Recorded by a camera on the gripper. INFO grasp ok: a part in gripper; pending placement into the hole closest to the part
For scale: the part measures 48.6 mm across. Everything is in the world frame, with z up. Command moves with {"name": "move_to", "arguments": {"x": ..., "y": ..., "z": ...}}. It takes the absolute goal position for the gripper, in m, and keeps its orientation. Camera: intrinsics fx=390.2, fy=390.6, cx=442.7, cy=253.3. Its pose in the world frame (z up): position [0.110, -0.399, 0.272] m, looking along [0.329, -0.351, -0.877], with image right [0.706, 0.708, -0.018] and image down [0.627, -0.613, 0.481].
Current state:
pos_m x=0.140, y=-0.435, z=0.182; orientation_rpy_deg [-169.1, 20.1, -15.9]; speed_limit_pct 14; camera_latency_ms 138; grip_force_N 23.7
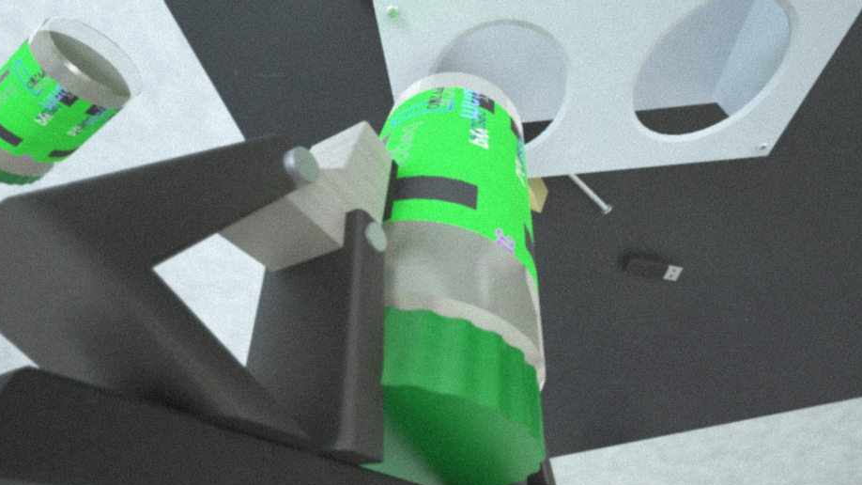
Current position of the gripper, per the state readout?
x=0.140, y=-0.435, z=0.182
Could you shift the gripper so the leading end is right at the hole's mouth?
{"name": "move_to", "arguments": {"x": 0.143, "y": -0.415, "z": 0.171}}
